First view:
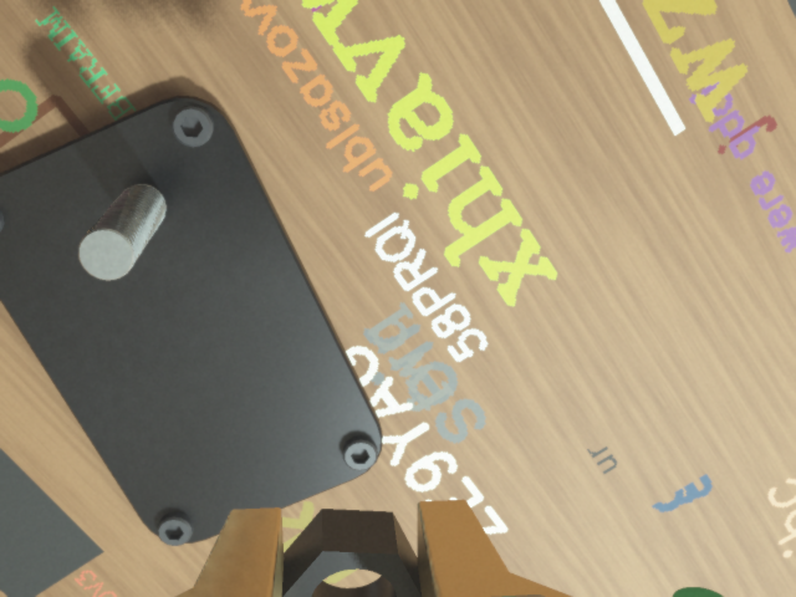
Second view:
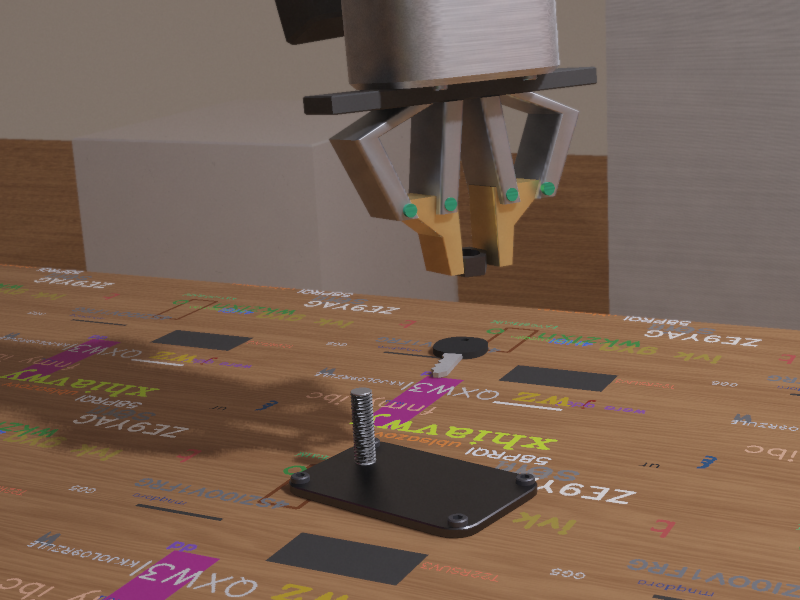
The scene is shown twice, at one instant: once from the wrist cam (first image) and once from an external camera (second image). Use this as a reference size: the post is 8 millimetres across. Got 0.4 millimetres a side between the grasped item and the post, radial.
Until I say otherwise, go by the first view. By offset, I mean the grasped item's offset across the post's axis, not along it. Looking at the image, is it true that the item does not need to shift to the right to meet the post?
Yes
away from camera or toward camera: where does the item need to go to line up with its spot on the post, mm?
toward camera, 9.9 mm
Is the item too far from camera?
Yes
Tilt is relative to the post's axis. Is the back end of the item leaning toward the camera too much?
No
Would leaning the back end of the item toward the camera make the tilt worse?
No
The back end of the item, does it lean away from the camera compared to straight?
Yes
